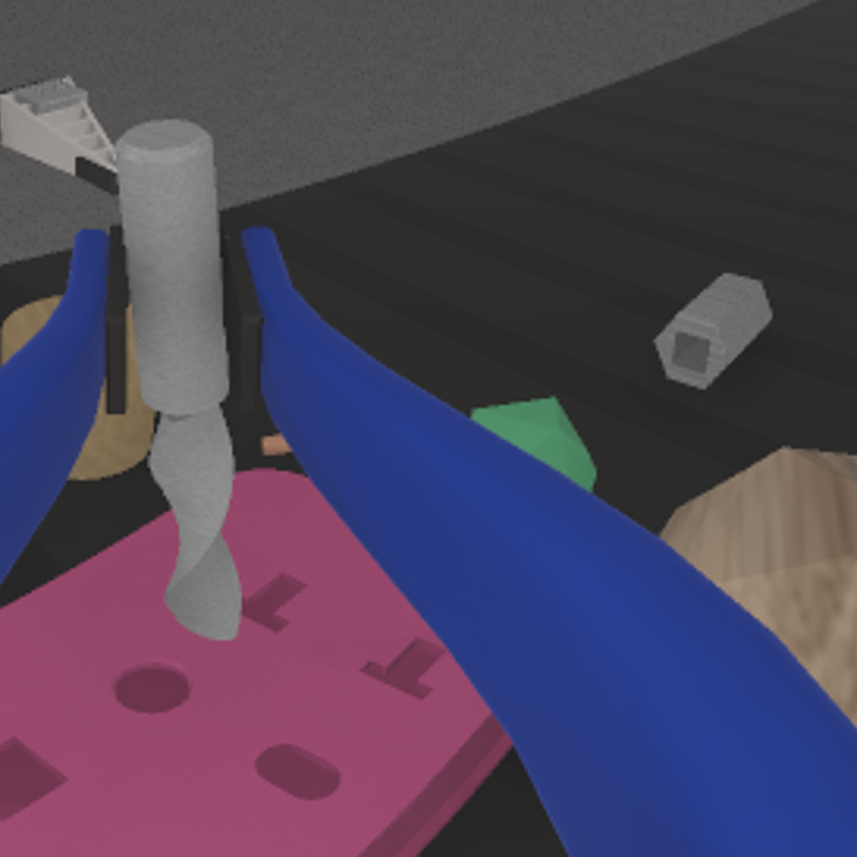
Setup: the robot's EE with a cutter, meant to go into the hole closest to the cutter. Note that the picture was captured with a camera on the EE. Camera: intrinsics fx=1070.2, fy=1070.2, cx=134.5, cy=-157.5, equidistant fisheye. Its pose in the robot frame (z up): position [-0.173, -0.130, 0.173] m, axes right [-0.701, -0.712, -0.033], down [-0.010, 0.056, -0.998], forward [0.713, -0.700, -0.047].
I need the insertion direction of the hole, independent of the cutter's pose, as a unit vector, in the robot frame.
[0.00, 0.00, -1.00]
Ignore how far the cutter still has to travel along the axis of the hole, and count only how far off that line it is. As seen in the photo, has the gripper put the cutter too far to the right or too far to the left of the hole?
It has put it too far to the right.
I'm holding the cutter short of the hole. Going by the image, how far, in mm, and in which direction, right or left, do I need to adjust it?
7.6 mm, left
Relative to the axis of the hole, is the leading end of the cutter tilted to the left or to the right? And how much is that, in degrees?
right, 3 degrees
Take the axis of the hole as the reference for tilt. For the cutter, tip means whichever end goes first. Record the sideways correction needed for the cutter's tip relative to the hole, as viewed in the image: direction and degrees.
Left, 3°
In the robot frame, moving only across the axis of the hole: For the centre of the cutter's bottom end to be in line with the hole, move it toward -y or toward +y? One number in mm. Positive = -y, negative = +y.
-7.2
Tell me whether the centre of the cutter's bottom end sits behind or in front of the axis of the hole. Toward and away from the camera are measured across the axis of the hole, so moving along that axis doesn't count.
behind
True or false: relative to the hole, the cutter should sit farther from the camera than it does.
False
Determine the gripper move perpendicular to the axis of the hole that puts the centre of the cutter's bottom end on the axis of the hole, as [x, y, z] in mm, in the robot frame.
[3.6, 7.2, 0.0]
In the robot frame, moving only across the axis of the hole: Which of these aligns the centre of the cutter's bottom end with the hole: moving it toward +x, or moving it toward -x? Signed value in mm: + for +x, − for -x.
+3.6
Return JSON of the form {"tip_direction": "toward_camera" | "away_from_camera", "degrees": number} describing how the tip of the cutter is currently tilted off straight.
{"tip_direction": "away_from_camera", "degrees": 4}
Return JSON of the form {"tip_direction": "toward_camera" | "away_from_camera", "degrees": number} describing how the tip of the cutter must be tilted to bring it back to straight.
{"tip_direction": "toward_camera", "degrees": 4}
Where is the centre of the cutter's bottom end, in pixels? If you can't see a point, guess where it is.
(205, 623)
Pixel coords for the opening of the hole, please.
(152, 684)
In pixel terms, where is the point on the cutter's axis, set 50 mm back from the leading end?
(181, 351)
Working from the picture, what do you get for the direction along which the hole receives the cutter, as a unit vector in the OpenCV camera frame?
[0.03, 1.00, 0.05]
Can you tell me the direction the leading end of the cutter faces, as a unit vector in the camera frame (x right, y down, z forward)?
[0.09, 0.99, 0.12]
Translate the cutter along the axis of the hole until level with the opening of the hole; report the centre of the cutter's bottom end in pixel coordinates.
(205, 671)
